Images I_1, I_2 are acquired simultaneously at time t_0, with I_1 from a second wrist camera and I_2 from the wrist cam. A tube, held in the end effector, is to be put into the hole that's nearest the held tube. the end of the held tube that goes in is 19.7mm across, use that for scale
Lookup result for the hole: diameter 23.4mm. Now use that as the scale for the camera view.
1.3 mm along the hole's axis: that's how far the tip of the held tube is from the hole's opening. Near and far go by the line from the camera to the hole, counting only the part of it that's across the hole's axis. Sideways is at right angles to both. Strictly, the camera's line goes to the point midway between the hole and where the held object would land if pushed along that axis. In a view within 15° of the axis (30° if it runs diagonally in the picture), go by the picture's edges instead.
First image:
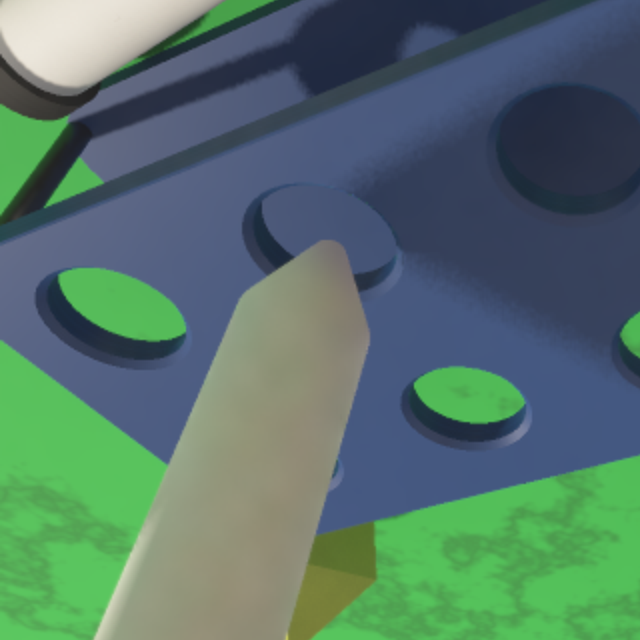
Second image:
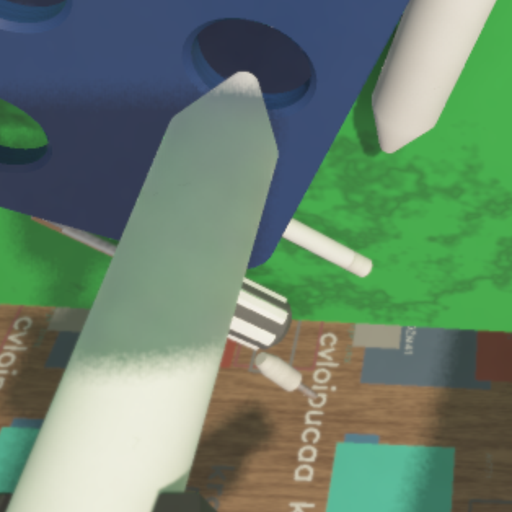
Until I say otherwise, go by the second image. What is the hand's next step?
Move the tube 1.5 mm to the near side. Then guide it straight in.
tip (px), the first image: (330, 251)
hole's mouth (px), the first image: (324, 247)
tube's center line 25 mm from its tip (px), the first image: (291, 362)
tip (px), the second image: (245, 80)
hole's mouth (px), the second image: (250, 71)
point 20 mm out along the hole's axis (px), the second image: (225, 143)
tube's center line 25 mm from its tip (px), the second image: (213, 174)
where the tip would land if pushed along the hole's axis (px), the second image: (247, 76)
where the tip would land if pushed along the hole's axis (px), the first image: (332, 245)
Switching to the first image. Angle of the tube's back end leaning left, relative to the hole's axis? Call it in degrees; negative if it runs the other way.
0.0
